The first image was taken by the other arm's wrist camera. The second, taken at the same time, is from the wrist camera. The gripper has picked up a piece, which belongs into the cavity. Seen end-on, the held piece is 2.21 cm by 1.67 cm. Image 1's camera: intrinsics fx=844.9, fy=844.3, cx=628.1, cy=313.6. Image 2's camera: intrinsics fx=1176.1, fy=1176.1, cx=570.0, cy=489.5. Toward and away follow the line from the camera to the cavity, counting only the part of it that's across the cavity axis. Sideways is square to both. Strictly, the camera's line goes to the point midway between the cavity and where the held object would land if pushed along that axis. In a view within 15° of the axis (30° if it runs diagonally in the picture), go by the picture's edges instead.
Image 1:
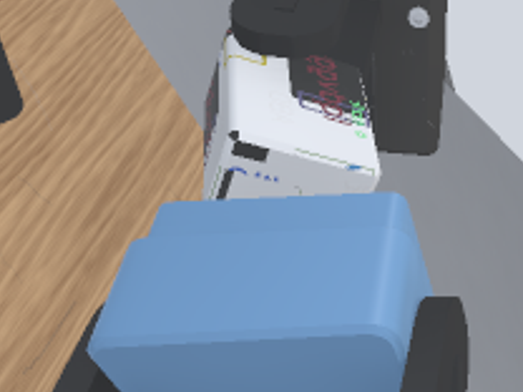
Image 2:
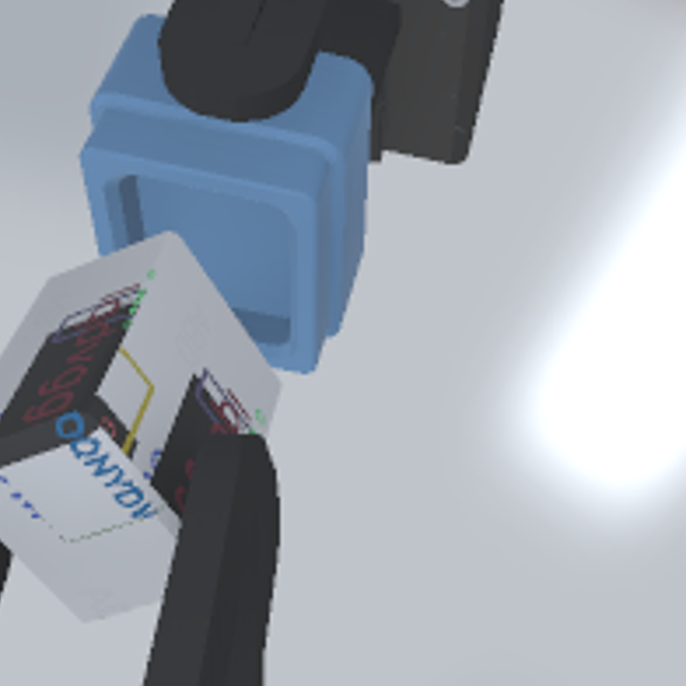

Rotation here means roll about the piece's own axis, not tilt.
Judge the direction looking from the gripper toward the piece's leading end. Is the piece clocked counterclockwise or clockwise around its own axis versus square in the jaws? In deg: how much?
21 deg counterclockwise
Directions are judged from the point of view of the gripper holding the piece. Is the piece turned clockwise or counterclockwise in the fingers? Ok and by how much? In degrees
21 deg counterclockwise
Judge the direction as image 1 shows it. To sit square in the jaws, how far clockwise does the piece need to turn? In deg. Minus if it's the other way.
-21
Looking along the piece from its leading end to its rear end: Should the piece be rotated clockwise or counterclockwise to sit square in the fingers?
Counterclockwise
